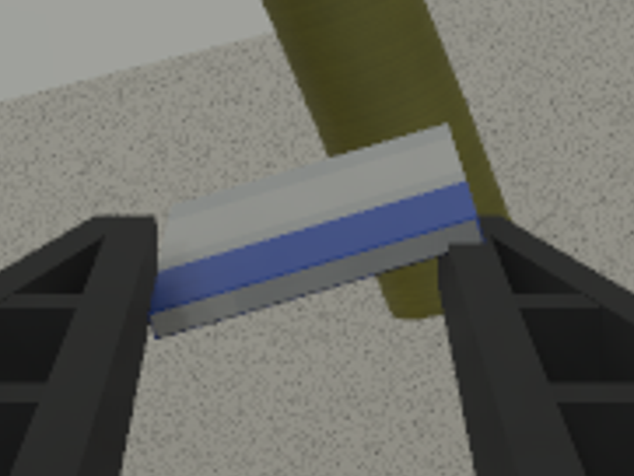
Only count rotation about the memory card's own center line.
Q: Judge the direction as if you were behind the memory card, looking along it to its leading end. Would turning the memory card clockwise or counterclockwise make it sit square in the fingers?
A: clockwise
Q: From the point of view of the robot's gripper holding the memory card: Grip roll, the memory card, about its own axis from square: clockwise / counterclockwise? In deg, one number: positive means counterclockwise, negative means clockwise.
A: 17
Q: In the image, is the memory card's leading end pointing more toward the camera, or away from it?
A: away
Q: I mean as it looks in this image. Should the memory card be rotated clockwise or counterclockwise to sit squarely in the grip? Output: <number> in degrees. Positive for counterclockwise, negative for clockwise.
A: -17
